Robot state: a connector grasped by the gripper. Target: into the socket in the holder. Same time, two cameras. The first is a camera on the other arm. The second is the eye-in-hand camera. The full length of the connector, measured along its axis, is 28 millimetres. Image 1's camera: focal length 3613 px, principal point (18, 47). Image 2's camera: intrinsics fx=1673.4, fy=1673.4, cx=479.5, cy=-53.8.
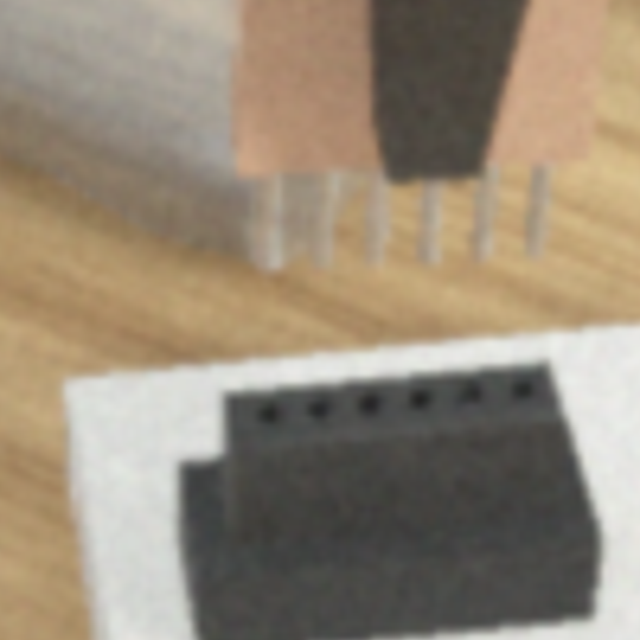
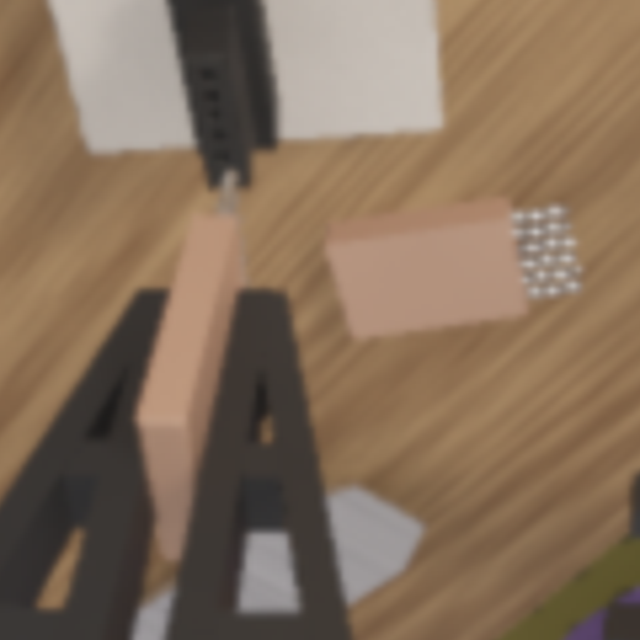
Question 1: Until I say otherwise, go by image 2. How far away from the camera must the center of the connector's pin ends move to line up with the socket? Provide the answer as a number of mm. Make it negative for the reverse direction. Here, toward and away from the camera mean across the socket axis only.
-0.2
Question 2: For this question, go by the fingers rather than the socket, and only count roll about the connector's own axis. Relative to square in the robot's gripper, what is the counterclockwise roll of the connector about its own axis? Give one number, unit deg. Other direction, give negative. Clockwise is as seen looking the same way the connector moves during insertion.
0
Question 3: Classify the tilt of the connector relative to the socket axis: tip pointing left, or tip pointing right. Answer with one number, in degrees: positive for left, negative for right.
-6
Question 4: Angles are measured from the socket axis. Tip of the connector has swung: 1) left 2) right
2
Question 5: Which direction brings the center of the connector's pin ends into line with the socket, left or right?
Left
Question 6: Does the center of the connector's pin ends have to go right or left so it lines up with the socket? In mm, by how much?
Left, 2.7 mm
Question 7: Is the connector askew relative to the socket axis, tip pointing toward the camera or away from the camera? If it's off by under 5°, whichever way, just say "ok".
ok
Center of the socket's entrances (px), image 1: (394, 399)
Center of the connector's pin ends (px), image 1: (400, 259)
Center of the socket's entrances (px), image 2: (217, 127)
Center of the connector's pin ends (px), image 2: (237, 229)
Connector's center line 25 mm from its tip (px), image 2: (180, 462)
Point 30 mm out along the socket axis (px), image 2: (188, 382)
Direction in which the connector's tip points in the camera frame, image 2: [0.05, -0.56, 0.82]
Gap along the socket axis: 12.7 mm
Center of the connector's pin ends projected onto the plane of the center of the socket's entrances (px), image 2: (246, 131)
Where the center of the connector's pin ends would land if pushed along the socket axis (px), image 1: (389, 440)
